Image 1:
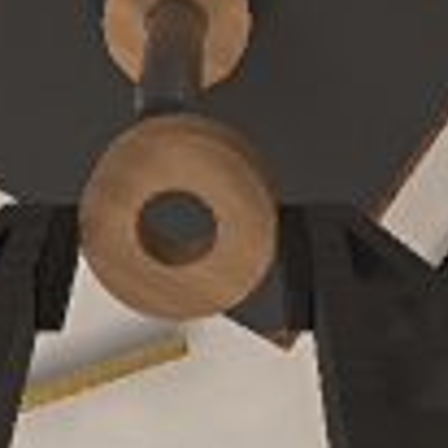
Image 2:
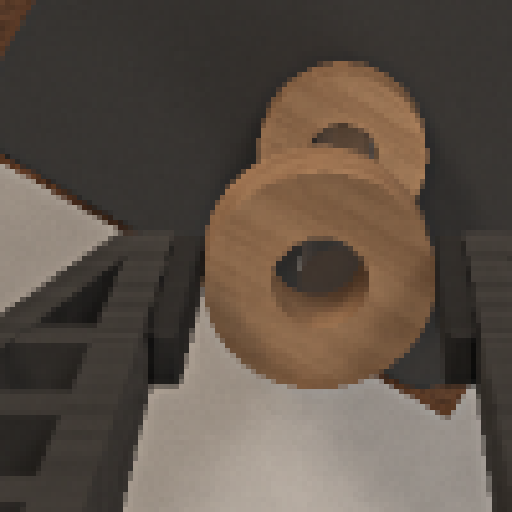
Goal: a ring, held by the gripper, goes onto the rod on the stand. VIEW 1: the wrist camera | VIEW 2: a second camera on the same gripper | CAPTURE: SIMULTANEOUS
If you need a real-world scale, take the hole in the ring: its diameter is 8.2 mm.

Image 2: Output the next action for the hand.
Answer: Tilt the ring's tail end 4° left and 3° to the near side, pivoting on its leading end. Shift the ring 2 mm right and 6 mm to the far side. Then guide it straight on.

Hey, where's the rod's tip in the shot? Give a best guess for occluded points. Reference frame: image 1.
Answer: (166, 130)

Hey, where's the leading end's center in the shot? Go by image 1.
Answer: (183, 205)

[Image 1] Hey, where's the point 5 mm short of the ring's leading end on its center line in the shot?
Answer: (178, 220)

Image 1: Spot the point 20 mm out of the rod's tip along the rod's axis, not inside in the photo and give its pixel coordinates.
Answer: (160, 197)

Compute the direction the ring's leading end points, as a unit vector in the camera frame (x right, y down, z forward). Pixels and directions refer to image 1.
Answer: [0.07, -0.27, 0.96]

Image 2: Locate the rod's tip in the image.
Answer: (338, 286)

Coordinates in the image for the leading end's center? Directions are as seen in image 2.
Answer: (316, 251)

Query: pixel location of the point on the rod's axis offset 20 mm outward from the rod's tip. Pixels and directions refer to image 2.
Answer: (335, 366)

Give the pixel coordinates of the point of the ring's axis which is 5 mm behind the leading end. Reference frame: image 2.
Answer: (319, 272)

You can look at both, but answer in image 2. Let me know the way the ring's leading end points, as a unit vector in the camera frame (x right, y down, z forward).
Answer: [-0.07, -0.31, 0.95]

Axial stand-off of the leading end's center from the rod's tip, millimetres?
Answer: 7 mm

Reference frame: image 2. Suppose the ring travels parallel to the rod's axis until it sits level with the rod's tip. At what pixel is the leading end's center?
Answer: (317, 226)

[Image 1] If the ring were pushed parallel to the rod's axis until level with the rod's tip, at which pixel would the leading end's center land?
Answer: (184, 180)

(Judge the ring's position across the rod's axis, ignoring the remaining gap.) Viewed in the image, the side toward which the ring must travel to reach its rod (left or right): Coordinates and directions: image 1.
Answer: Left

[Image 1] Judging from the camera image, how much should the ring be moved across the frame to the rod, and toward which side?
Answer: 2 mm toward the left
